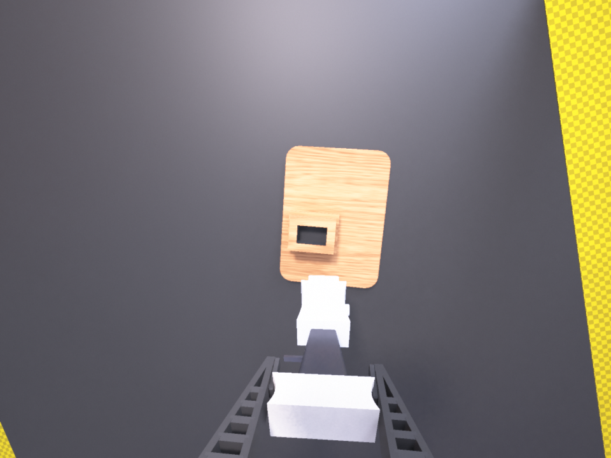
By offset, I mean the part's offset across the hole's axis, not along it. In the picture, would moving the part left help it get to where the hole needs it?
Yes
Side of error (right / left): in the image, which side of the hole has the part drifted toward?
Right
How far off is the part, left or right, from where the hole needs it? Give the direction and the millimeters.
8.6 mm right
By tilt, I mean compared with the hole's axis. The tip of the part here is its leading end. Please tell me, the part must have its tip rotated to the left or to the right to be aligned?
To the right.
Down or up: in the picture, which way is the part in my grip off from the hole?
down
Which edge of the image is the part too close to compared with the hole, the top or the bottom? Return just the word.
bottom
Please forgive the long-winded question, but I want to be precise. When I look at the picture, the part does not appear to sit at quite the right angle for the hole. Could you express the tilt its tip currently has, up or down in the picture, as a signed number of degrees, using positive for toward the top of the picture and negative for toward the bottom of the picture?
+18°
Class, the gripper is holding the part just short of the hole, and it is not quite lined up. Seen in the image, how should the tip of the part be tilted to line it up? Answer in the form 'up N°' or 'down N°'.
down 18°
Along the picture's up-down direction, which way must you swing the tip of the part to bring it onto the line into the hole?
Downward
